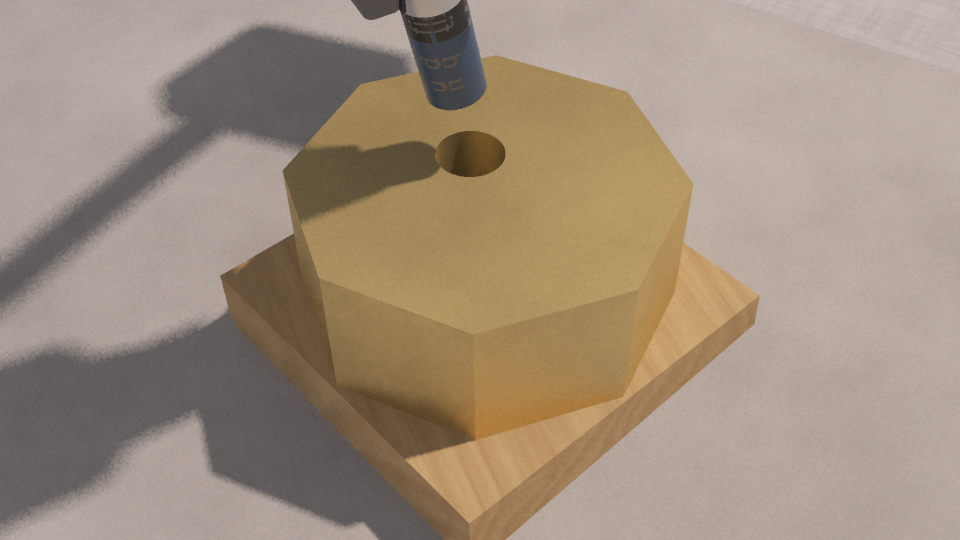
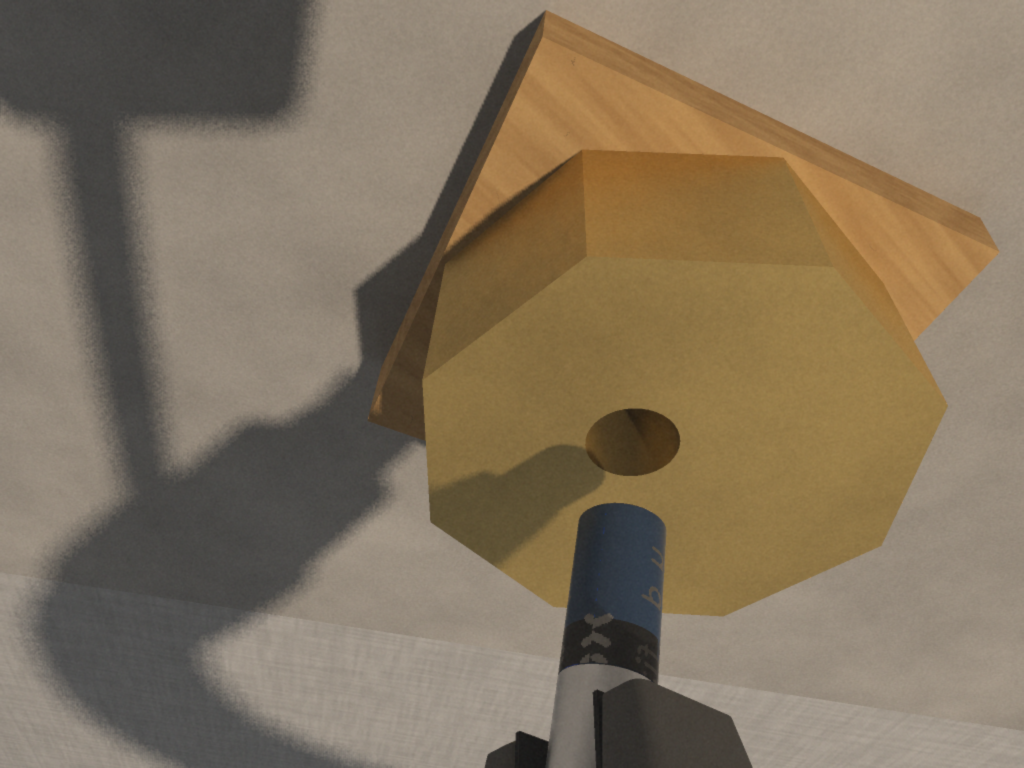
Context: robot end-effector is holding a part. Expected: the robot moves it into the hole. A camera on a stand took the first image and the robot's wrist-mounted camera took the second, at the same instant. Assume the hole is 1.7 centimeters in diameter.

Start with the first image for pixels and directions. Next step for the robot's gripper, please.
Tilt the part's rear end 10° right and 5° away from the camera, pivoting on its tip. Shift the part 2.8 mm right. Then push it straight in.
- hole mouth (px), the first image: (470, 153)
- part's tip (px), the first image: (456, 89)
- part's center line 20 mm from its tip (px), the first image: (437, 20)
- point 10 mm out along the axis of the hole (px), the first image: (469, 120)
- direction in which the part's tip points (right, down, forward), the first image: [0.18, 0.61, 0.77]
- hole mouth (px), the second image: (632, 443)
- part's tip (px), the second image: (622, 525)
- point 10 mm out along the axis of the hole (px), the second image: (636, 484)
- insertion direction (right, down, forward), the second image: [0.05, -0.64, 0.77]
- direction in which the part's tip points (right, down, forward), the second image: [0.17, -0.74, 0.65]
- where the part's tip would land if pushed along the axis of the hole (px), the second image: (616, 445)
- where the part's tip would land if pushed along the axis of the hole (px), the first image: (458, 152)
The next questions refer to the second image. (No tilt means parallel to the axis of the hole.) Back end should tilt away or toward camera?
toward
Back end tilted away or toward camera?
away
